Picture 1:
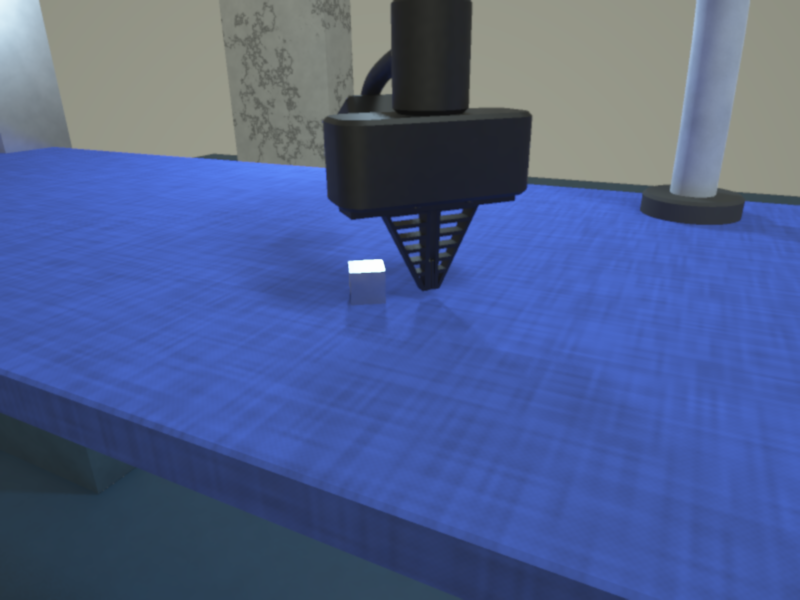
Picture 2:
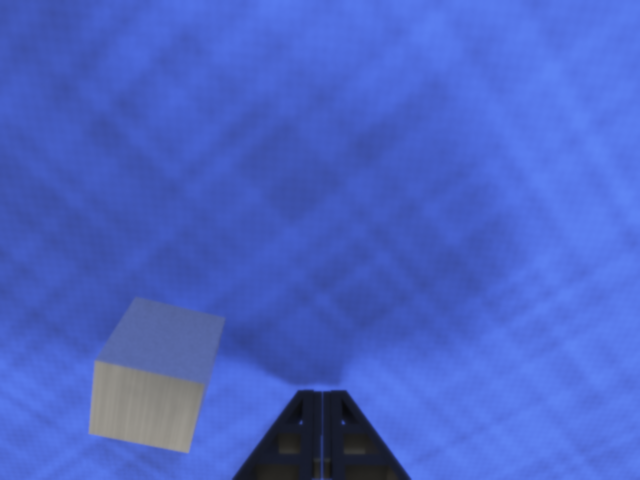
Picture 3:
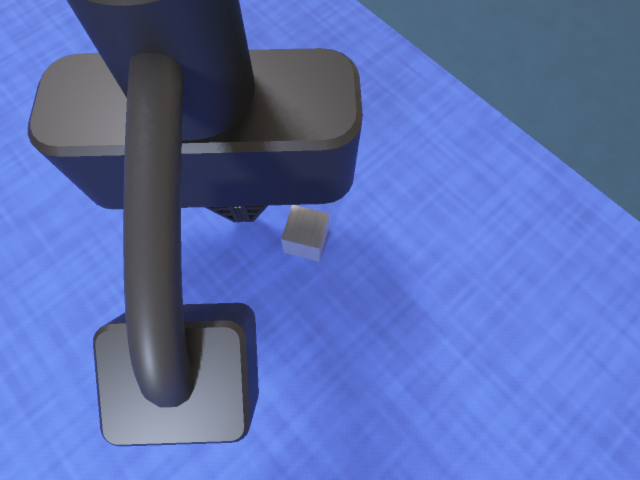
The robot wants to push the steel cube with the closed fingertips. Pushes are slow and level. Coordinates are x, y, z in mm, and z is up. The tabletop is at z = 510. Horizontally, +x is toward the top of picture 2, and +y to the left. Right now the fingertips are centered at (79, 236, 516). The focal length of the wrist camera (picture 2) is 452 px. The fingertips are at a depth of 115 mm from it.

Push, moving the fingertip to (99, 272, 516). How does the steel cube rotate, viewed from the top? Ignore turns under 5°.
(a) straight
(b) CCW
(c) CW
b
